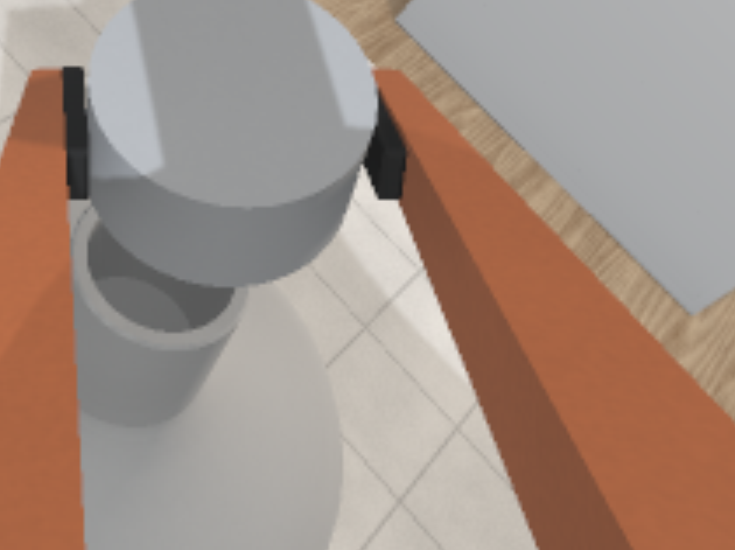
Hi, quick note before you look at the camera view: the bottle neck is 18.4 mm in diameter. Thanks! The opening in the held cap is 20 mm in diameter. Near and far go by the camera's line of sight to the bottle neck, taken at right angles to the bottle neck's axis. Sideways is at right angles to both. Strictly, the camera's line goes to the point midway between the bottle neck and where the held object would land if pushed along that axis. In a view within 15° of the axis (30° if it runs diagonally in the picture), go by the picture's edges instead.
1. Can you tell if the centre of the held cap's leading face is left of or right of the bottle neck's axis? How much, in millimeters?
right, 1.0 mm

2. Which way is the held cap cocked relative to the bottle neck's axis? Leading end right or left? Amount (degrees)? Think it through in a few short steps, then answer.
Leading end at (216, 168)
10 mm back along its center line: (227, 104)
If it were straight, that would be at (245, 104)
The difference has a component of 16.3 px left
At about 11.78 px/mm, that's 16.3 / 11.78 = 1.4 mm
Its back end leans asin(1.4 / 10) = 8° that way, so its leading end points right
Answer: right, 8°

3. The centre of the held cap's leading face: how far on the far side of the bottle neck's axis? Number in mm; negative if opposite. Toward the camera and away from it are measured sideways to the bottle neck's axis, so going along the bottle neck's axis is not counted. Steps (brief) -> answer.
Leading end at (216, 168), bottle neck at (162, 261)
Gap along the axis ≈ 13.9 mm
Pushed straight on, it lands at (179, 246)
Its miss has a component of 20.8 px away from the camera
Scale that way ≈ 8.54 px/mm
Offset = 20.8 / 8.54 = 2.4 mm
Answer: 2.4
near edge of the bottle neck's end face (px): (127, 336)
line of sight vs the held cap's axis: 34°
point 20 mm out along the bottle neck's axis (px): (214, 145)
